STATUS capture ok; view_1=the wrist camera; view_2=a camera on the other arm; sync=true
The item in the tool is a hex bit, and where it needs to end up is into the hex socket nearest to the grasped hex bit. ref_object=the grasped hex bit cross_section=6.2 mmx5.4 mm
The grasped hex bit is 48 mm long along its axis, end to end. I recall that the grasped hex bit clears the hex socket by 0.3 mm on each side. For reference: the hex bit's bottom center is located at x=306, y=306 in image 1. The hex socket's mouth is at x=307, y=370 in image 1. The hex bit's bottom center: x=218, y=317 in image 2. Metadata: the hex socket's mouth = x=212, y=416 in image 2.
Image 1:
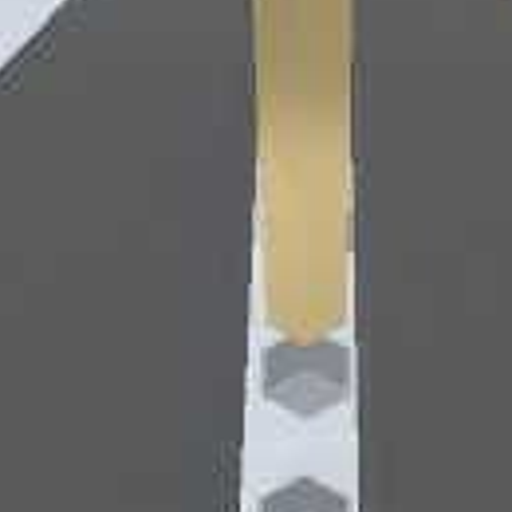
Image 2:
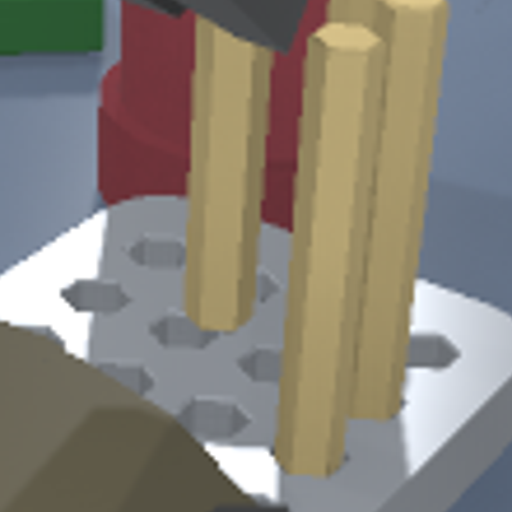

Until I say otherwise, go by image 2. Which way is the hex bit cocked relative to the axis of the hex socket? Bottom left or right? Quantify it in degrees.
0°

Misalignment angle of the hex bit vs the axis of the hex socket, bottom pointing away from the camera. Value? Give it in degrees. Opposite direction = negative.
0

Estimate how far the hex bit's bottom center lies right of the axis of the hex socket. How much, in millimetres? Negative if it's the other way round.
0.0

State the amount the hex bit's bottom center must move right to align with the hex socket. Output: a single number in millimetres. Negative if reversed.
0.0

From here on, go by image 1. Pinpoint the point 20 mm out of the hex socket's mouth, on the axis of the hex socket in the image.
x=305, y=244

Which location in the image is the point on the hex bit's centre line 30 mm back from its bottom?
x=304, y=84

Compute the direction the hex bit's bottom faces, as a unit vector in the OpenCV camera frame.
[-0.04, 0.54, 0.84]

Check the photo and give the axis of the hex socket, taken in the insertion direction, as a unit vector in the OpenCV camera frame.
[-0.04, 0.54, 0.84]

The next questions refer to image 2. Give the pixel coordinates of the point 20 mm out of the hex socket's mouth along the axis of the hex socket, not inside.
x=223, y=223

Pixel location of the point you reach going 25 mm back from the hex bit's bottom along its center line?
x=233, y=55

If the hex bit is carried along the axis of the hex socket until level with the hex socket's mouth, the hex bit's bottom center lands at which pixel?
x=212, y=415

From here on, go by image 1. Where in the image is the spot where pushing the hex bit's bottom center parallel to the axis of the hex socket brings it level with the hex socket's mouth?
x=307, y=369
